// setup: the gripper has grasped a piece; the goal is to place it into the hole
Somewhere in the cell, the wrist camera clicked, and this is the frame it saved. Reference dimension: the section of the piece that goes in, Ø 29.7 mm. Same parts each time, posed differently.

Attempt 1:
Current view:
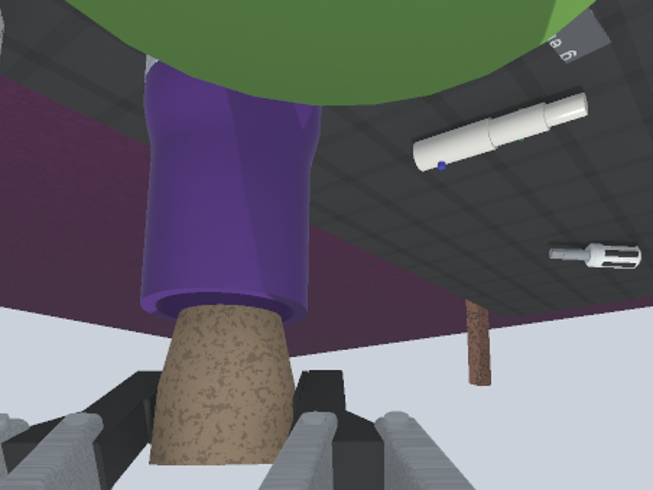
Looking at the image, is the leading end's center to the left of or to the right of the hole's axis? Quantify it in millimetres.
right, 1.0 mm
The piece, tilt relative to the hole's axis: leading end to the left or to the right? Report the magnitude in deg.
left, 0.4°
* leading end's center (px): (231, 316)
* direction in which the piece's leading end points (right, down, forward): [-0.01, -0.98, 0.17]

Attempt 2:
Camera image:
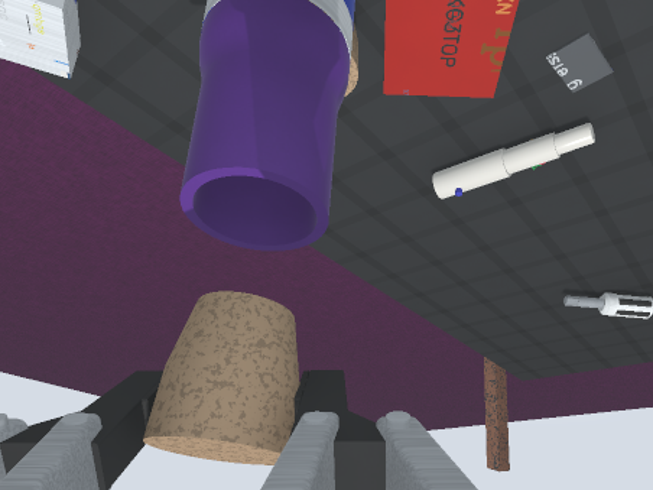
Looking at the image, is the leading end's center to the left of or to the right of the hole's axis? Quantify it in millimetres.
right, 0.9 mm
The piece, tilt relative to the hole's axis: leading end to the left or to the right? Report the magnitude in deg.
right, 3.1°
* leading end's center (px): (246, 312)
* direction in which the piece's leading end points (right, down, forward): [0.10, -0.93, 0.34]

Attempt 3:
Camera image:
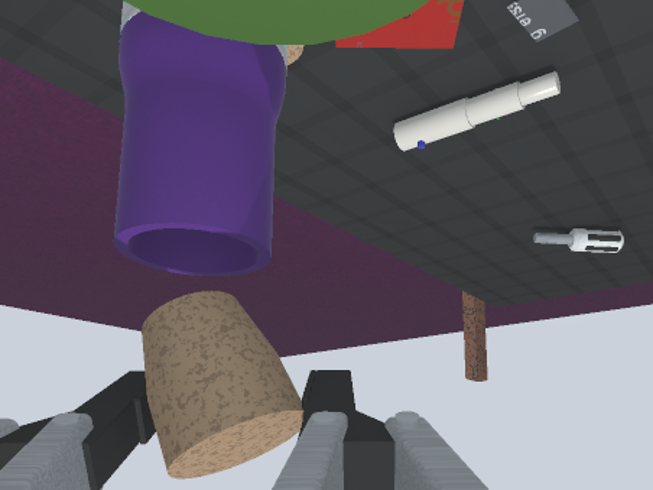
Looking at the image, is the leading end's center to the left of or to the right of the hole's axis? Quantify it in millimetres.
0.0 mm
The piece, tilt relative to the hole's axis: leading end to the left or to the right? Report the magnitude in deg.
left, 20.9°
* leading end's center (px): (191, 319)
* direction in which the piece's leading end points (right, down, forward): [-0.43, -0.85, 0.32]

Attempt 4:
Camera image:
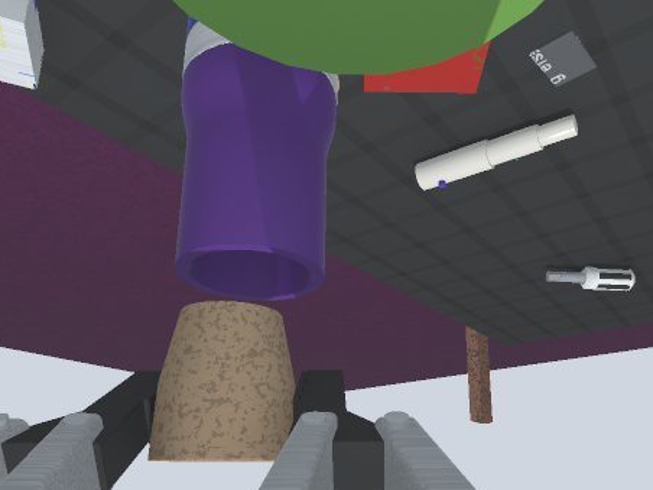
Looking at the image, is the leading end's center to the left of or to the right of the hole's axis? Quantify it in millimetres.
left, 3.8 mm
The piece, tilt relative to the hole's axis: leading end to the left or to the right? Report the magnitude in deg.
left, 0.7°
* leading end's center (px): (232, 315)
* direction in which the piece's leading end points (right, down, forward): [0.00, -0.98, 0.22]
